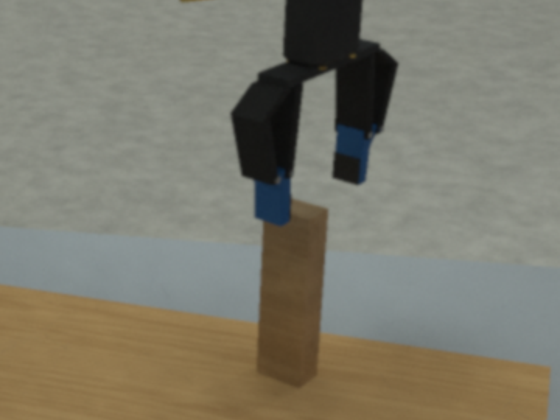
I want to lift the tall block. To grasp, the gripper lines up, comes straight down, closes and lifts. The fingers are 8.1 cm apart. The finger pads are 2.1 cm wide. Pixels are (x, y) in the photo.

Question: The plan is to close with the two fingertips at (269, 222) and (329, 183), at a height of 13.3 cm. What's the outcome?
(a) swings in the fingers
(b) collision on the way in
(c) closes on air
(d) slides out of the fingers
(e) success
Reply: c
